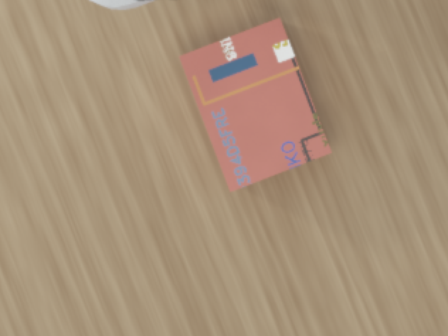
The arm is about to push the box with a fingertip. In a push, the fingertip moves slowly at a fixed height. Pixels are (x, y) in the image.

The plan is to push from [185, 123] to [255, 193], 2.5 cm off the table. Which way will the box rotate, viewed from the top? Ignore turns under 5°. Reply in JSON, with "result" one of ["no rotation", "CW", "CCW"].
{"result": "CCW"}
